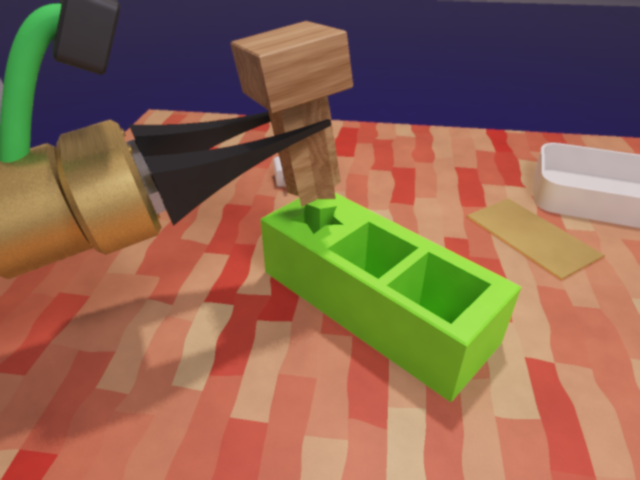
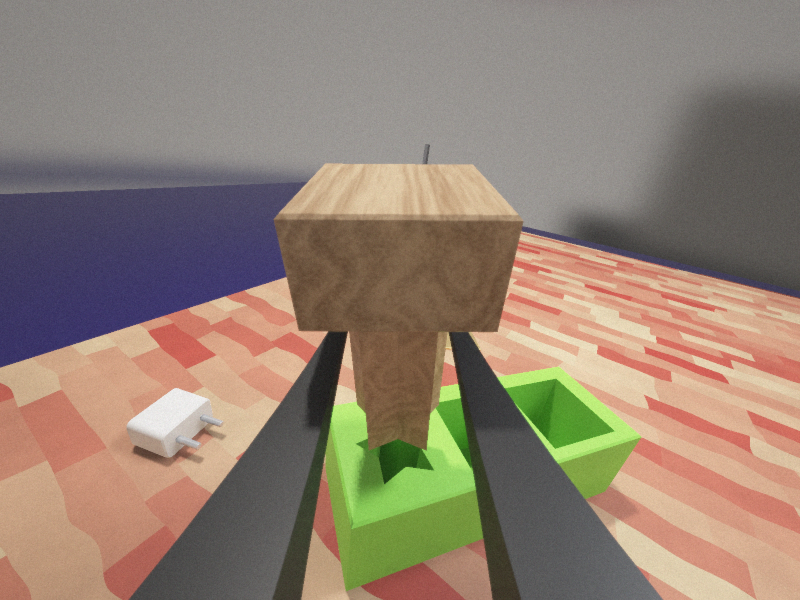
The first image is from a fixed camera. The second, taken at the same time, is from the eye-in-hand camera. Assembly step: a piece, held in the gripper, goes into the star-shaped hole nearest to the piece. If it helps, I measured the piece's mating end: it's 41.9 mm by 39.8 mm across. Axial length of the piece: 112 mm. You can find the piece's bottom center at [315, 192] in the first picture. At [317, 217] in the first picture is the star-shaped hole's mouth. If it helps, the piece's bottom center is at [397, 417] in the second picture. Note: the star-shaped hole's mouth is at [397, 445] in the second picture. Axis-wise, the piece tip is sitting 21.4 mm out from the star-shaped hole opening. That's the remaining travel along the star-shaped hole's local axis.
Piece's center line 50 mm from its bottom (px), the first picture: [303, 130]
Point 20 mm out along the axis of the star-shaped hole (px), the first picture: [317, 195]
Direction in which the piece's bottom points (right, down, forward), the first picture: [0.16, 0.81, 0.57]
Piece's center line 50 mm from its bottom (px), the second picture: [398, 341]
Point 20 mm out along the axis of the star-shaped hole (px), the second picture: [402, 418]
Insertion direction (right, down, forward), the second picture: [-0.12, 0.88, 0.45]
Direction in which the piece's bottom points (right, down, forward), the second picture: [-0.01, 0.83, 0.56]
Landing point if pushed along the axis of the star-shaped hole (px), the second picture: [393, 446]
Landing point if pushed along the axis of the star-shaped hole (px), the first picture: [315, 216]

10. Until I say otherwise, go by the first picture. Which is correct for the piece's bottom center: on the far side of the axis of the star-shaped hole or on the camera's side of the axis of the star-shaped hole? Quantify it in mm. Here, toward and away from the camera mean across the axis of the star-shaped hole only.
Far side, 1.8 mm

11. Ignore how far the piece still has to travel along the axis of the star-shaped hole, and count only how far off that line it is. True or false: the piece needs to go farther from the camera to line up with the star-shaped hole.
False

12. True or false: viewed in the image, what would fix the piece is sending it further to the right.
True

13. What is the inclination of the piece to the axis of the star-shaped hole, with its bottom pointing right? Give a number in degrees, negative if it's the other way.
9.3

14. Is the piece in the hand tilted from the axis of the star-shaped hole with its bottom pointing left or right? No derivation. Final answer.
Right

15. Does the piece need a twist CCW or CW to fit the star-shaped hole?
It needs a 19.5° twist CCW.

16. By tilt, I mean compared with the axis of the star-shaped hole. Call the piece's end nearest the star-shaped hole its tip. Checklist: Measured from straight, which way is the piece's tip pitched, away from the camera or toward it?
The tip is pitched 2.6° toward the camera.

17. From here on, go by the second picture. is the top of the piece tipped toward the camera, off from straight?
yes

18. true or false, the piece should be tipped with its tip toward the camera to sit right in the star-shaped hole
true
